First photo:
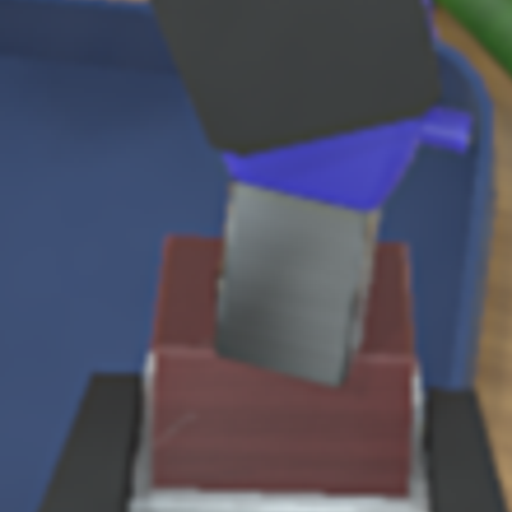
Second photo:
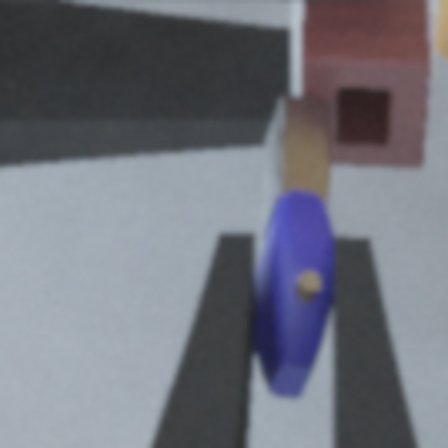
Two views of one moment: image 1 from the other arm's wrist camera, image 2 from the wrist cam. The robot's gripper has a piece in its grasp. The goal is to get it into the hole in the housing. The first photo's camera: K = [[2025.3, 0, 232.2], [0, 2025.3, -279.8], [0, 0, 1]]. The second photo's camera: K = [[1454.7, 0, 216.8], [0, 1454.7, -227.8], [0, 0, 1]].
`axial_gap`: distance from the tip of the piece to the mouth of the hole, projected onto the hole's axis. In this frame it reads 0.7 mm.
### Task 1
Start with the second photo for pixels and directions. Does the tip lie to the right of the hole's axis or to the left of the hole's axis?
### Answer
left
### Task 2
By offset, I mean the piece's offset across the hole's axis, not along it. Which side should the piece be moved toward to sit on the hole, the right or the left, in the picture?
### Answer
right
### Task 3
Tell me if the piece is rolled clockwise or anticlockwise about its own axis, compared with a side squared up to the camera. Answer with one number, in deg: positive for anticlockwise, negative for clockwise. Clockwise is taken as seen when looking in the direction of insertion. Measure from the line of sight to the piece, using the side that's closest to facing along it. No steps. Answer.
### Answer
-11
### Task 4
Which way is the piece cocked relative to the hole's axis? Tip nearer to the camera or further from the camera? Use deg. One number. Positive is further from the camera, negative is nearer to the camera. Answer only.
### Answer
-5
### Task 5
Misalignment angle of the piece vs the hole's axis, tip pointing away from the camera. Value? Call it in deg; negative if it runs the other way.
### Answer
-5
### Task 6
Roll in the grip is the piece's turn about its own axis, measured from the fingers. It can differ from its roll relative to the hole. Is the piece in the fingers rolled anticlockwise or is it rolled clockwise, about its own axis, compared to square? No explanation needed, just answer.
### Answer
clockwise
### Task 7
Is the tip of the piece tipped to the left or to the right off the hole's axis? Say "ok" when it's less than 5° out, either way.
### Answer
ok
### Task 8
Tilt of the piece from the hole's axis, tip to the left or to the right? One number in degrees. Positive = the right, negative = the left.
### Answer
0
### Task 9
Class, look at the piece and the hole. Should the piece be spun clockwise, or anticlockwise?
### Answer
anticlockwise
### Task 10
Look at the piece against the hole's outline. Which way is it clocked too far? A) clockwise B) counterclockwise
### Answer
A
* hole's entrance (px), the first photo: (284, 292)
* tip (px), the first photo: (286, 348)
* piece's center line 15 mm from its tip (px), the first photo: (309, 174)
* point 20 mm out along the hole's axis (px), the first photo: (289, 67)
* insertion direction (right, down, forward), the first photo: [-0.01, 0.95, 0.31]
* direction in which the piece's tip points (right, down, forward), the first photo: [-0.11, 0.95, 0.30]
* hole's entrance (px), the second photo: (363, 117)
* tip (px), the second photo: (298, 119)
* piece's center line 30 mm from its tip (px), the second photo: (291, 341)
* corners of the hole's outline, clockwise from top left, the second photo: (336, 86), (393, 88), (389, 146), (334, 144)
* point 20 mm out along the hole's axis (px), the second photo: (364, 249)
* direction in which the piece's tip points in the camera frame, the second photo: [0.07, -0.66, 0.75]
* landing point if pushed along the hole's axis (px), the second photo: (298, 115)
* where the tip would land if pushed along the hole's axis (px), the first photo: (285, 356)
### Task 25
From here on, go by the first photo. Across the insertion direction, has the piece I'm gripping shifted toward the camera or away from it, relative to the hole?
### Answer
It has shifted toward the camera.
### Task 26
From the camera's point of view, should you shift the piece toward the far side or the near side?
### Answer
The far side
